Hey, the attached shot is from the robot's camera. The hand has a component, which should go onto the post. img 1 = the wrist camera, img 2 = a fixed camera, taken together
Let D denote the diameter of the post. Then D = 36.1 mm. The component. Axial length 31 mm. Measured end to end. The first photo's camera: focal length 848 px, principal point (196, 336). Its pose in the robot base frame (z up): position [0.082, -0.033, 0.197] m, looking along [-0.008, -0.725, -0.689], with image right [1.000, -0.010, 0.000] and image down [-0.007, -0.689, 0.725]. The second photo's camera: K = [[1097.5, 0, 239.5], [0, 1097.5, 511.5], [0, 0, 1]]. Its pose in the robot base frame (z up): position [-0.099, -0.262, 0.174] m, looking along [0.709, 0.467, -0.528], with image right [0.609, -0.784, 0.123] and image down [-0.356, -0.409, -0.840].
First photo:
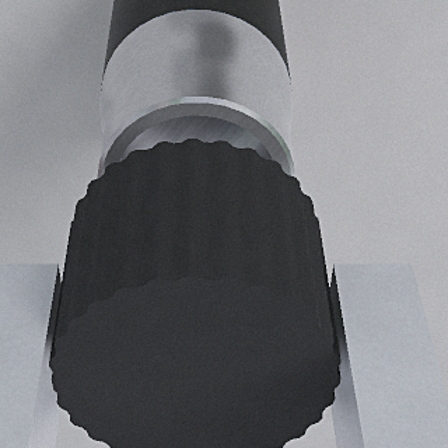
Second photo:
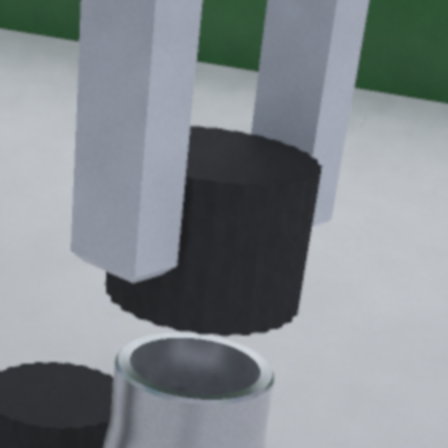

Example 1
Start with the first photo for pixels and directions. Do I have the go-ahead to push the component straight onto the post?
Yes. It's lined up and straight, so guide it straight on.
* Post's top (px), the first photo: (196, 186)
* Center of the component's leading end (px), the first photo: (195, 244)
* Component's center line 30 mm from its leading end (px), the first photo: (195, 379)
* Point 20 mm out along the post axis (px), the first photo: (196, 259)
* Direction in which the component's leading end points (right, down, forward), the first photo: [0.00, -0.73, 0.69]
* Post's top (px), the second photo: (195, 364)
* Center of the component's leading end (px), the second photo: (202, 296)
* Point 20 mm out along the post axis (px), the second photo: (205, 279)
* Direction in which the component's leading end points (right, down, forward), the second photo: [-0.13, 0.84, 0.53]
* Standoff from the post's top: 16.3 mm
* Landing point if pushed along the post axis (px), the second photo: (194, 364)
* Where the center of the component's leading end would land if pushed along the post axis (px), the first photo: (195, 186)

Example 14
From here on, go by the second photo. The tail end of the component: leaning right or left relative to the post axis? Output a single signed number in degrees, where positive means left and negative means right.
0
